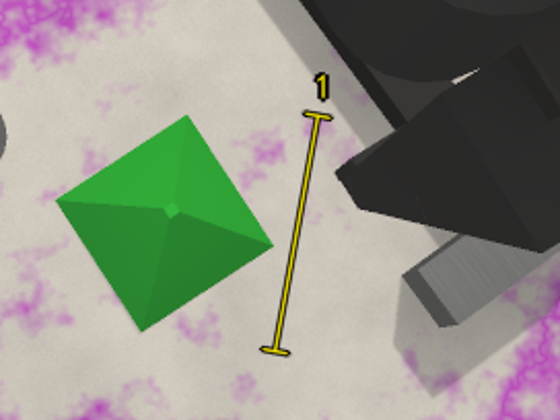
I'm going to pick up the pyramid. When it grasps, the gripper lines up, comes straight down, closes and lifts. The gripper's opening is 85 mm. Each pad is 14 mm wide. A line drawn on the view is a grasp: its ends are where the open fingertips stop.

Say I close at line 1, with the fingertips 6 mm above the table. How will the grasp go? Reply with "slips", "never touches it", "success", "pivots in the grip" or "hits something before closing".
never touches it
